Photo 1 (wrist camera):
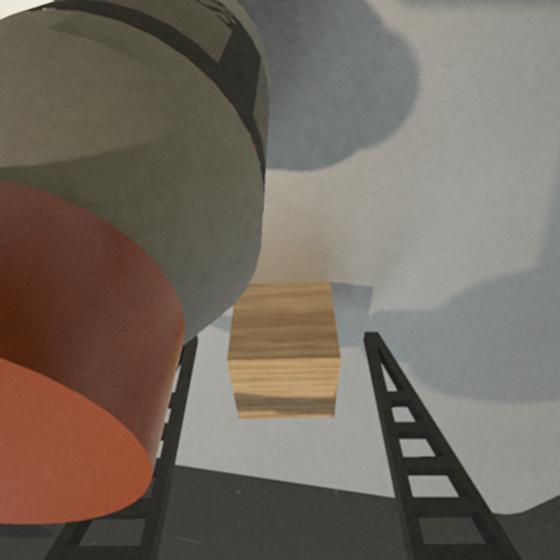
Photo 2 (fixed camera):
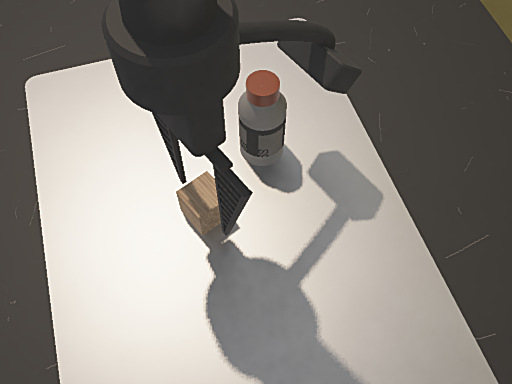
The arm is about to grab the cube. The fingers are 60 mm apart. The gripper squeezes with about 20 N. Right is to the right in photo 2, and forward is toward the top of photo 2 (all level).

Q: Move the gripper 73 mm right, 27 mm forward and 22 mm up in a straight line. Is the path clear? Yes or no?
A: No
